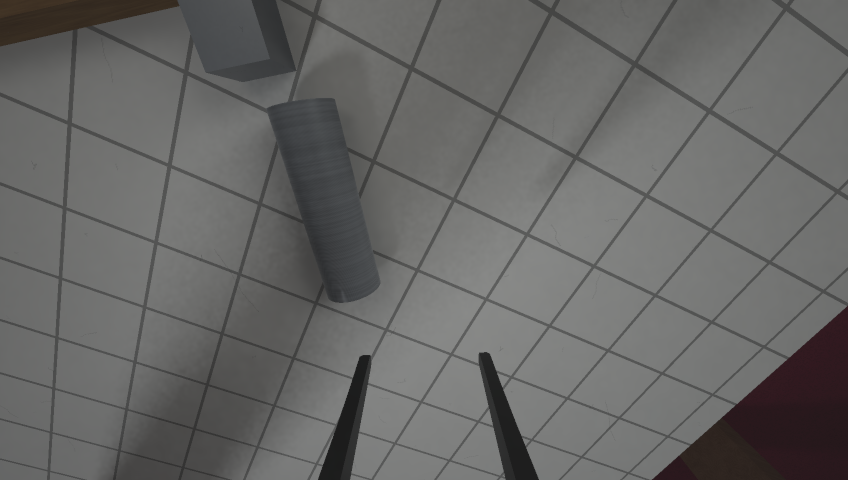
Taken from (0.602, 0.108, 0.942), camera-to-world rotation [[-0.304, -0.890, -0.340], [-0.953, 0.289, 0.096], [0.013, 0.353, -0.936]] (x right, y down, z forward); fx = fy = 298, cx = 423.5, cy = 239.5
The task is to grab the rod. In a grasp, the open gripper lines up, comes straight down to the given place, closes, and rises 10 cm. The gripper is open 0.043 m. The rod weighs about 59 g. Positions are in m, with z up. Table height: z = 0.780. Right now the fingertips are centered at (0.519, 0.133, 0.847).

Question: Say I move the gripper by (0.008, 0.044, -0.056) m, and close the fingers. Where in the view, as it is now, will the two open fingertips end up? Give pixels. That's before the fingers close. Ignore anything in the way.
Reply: (310, 297) and (384, 295)

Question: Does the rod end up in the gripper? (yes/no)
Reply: no

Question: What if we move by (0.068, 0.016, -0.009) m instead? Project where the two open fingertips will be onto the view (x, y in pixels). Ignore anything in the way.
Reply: (263, 208) and (383, 205)

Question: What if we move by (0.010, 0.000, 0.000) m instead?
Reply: (361, 339) and (472, 337)

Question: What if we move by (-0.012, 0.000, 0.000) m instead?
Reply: (381, 380) and (485, 377)

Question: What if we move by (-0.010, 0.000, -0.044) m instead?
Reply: (389, 314) and (468, 312)
